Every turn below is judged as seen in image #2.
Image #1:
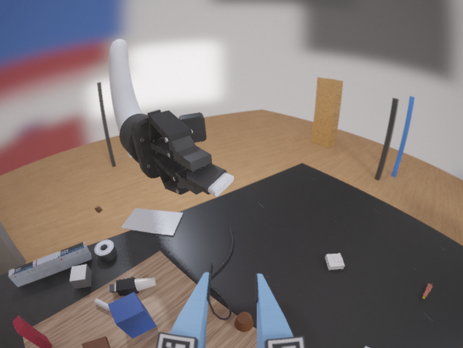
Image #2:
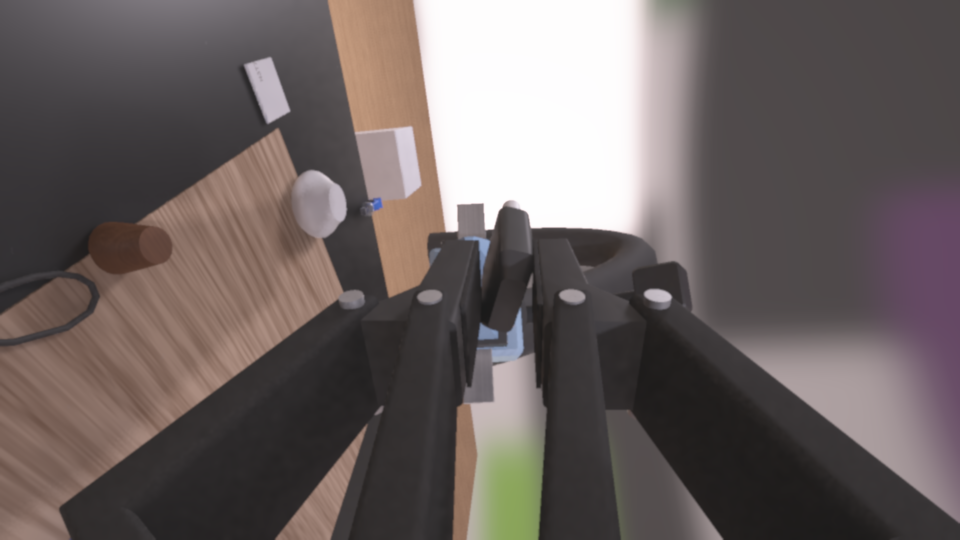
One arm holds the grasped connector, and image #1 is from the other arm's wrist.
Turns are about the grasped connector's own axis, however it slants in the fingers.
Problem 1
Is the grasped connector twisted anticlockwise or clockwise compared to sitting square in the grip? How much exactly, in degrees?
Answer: Clockwise, 16 deg

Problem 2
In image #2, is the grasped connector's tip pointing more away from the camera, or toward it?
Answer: Away

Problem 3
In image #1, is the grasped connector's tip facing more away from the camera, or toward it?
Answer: Toward
